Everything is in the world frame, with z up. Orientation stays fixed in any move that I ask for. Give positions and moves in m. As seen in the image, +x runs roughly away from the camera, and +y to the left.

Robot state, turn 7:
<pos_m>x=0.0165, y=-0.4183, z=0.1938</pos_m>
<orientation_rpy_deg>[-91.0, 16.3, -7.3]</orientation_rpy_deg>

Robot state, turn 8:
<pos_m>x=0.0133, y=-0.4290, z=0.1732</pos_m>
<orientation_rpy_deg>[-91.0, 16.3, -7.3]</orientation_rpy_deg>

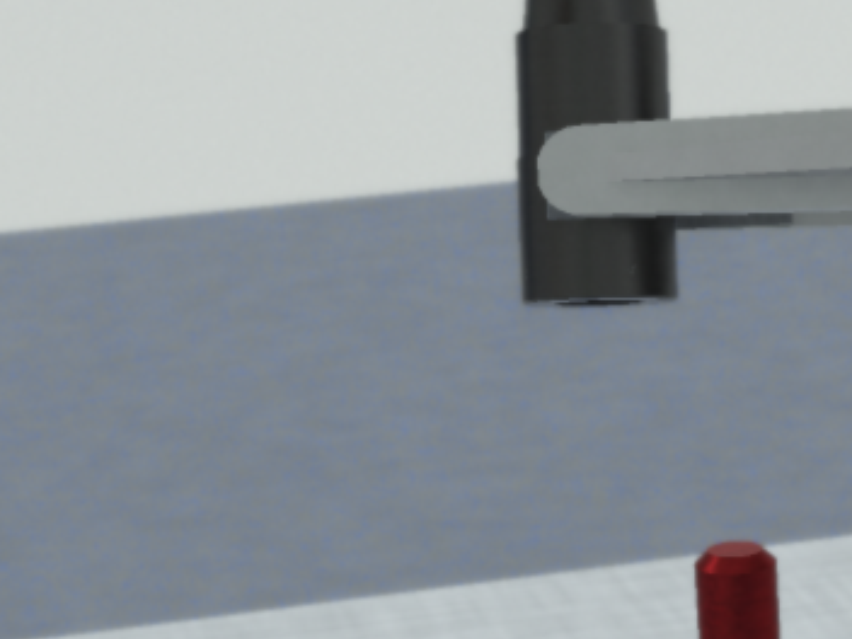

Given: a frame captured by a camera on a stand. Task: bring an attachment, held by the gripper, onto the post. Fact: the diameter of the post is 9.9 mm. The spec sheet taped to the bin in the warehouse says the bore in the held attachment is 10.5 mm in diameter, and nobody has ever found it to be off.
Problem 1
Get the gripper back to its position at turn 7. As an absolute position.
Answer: x=0.0165, y=-0.4183, z=0.1938
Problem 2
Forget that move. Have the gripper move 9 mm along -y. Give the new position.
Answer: x=0.0133, y=-0.4380, z=0.1732
